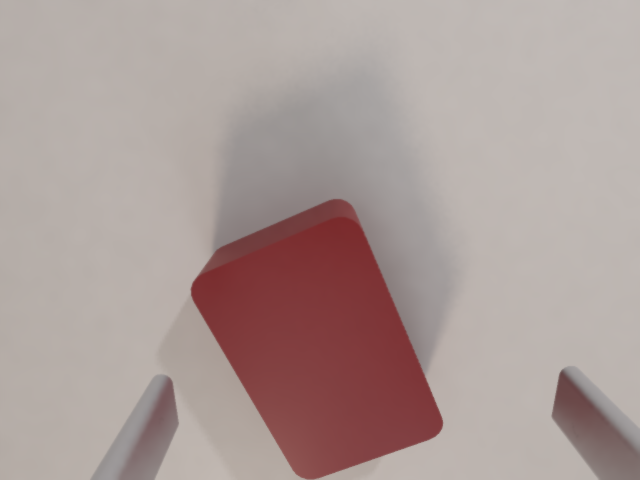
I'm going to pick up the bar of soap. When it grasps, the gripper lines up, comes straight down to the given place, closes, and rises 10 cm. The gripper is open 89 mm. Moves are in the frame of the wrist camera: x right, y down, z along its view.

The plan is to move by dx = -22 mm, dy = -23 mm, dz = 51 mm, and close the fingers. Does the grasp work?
Yes.
